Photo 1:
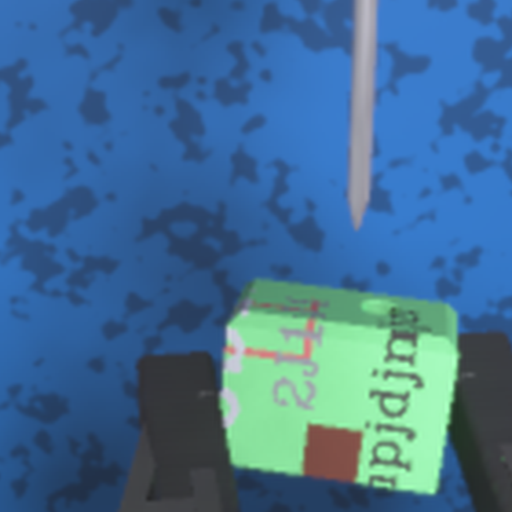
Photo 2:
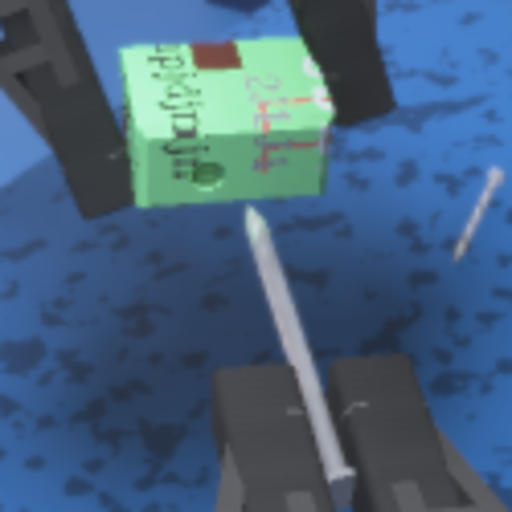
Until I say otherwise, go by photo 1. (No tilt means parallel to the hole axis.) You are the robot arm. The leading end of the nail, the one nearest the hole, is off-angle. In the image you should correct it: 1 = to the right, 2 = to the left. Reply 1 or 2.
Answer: 2
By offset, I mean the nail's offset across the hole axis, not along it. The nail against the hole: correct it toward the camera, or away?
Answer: away
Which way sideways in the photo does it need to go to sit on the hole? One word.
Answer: right
